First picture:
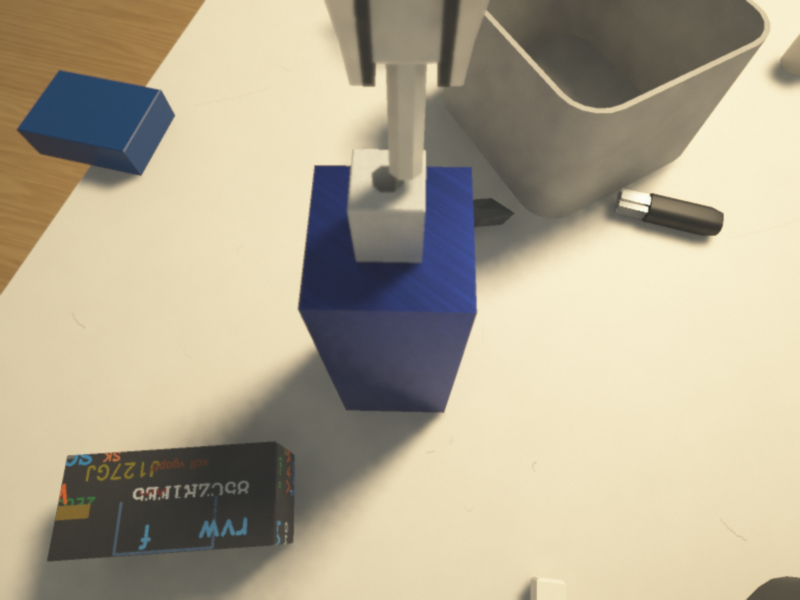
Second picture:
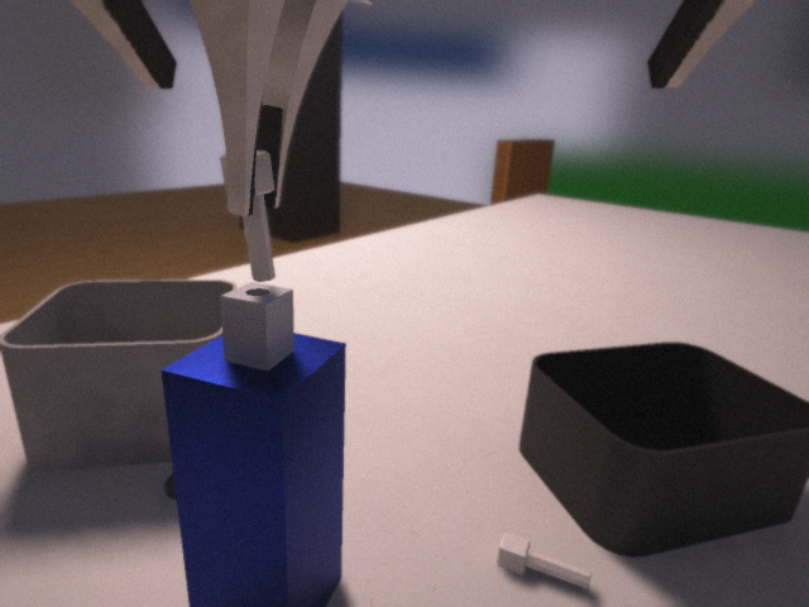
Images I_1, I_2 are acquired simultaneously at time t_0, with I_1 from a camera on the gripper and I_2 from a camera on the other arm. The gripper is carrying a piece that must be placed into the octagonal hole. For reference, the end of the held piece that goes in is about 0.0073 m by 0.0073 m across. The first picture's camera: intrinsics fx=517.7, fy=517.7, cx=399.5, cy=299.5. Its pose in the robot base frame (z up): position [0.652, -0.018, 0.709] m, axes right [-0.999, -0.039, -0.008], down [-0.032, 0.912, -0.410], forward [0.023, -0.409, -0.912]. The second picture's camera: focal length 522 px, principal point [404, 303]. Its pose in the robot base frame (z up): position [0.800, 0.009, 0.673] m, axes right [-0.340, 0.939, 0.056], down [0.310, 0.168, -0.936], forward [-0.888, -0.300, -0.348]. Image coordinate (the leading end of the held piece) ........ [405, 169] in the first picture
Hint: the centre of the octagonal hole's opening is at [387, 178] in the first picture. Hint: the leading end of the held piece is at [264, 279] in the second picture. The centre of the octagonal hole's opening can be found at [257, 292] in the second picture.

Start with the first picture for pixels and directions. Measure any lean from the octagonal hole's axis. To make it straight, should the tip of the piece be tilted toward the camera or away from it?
The tip should be tilted 7° away from the camera.

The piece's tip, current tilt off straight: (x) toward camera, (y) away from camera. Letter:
x

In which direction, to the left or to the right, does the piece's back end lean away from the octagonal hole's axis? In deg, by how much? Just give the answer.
0°

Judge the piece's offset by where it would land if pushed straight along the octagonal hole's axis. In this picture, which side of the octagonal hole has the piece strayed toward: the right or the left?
It has strayed toward the right.

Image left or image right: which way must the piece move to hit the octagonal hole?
Image left
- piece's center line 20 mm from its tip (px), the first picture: [406, 90]
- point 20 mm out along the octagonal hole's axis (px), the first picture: [384, 113]
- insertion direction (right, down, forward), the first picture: [0.01, 0.41, 0.91]
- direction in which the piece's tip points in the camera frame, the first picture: [0.01, 0.52, 0.85]
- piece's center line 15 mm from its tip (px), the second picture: [257, 235]
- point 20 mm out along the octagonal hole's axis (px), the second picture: [255, 234]
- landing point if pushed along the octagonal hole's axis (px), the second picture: [264, 288]
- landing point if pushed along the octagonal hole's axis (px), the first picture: [405, 179]
